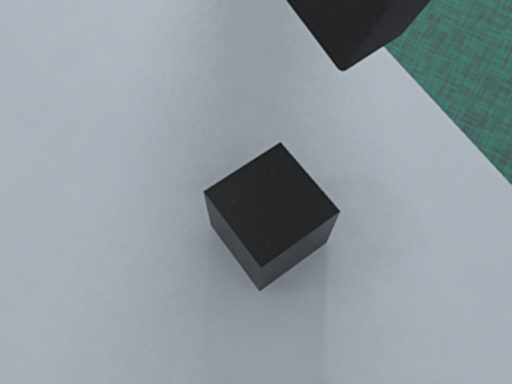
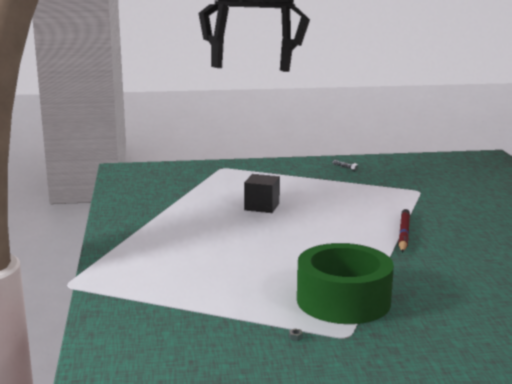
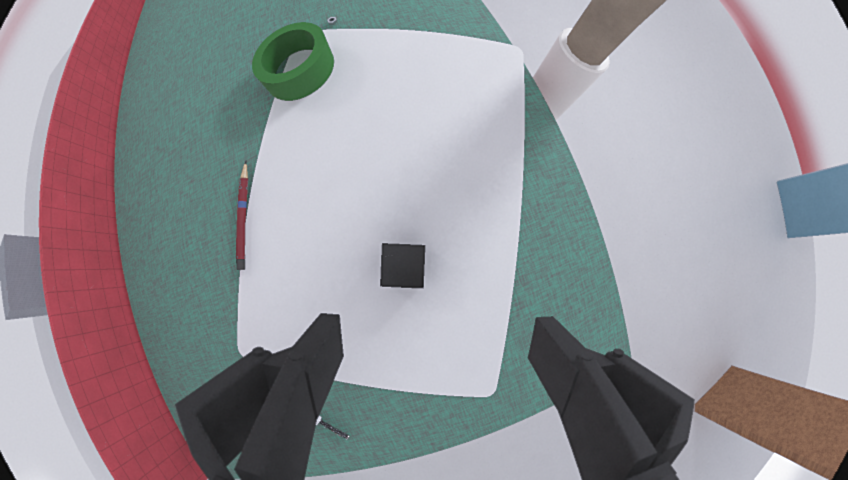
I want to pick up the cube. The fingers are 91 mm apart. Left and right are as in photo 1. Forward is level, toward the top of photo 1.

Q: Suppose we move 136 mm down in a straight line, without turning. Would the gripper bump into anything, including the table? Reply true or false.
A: false
